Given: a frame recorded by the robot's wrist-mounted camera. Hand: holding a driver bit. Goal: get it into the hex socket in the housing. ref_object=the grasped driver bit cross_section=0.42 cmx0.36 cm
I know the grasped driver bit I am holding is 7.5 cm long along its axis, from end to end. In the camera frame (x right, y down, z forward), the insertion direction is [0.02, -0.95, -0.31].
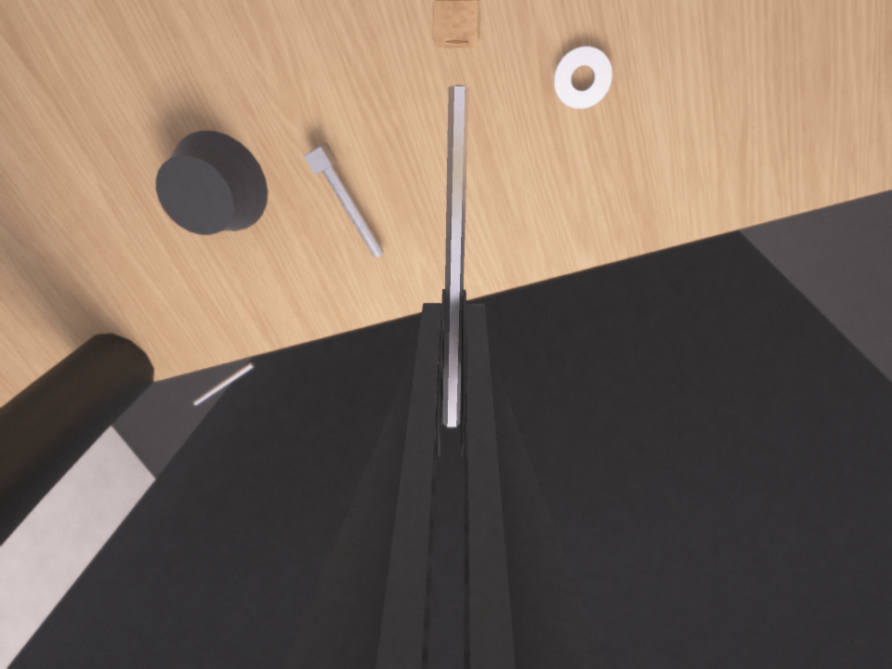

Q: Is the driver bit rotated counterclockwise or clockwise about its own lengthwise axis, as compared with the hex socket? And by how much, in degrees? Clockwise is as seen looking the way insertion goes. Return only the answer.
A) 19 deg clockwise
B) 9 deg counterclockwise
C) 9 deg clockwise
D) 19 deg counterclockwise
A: D

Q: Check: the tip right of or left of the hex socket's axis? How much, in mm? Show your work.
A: Tip at (458, 86), hex socket at (456, 42)
Gap along the axis ≈ 7.6 mm
Pushed straight in, it lands at (459, 44)
Its miss has a component of 3.0 px right
Scale that way ≈ 5.1 px/mm
Offset = 3.0 / 5.1 = 0.6 mm
Answer: 0.6 mm right

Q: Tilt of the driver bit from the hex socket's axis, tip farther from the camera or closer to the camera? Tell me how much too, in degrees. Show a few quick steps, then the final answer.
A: If it were straight, the driver bit would be seen about 83° from end-on
It's seen about 81° from end-on
Its tail end leans 83 - 81 = 2° closer to the camera, so its tip points farther from the camera
Answer: 2 deg farther

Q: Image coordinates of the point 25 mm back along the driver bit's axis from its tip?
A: (455, 213)

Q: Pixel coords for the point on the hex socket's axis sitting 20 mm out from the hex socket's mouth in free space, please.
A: (454, 151)

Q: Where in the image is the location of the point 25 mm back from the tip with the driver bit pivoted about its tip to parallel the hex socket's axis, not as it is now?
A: (456, 213)
